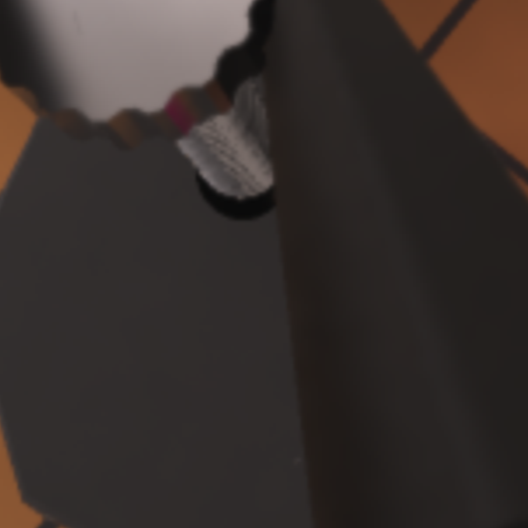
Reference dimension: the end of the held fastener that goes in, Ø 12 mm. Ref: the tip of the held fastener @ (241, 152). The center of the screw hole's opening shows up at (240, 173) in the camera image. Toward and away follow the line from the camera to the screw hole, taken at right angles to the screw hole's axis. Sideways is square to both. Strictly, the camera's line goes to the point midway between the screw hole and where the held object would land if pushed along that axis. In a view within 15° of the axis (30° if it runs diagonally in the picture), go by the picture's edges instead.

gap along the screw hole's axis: 9.8 mm
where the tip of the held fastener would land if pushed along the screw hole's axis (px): (235, 172)
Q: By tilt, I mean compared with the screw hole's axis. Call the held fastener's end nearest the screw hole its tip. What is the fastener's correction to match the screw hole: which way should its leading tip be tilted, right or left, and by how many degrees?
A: Left, 14 degrees
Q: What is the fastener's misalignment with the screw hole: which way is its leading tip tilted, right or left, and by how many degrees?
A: Right, 14 degrees
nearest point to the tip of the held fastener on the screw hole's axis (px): (247, 153)
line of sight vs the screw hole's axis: 15 deg
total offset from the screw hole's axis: 0.7 mm
